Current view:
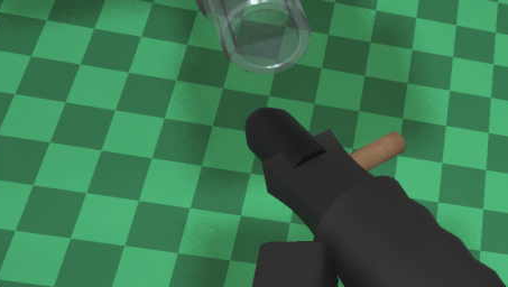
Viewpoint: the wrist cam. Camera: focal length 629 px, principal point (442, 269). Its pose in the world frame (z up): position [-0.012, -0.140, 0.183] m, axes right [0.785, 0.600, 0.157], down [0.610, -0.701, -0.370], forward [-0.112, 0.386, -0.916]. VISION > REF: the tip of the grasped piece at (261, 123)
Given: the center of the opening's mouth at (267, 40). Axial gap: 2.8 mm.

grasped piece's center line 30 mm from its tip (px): (405, 267)
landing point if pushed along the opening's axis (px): (256, 108)

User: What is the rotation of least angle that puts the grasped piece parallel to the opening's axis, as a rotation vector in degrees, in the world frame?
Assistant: [5, -1, -20]

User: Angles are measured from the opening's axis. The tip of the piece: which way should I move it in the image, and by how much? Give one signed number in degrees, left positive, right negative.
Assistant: -21°

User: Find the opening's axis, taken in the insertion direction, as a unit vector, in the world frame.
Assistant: [-0.82, 0.54, -0.21]
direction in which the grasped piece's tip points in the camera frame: [-0.66, -0.64, 0.39]
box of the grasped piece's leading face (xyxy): [244, 107, 277, 138]

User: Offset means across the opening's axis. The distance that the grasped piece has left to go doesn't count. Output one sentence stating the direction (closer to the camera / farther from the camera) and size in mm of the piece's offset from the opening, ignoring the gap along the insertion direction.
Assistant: The piece is 10.0 mm farther from the camera.
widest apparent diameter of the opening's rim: 67 px
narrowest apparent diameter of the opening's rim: 56 px

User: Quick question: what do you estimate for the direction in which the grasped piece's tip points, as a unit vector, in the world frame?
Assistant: [-0.95, 0.20, -0.23]
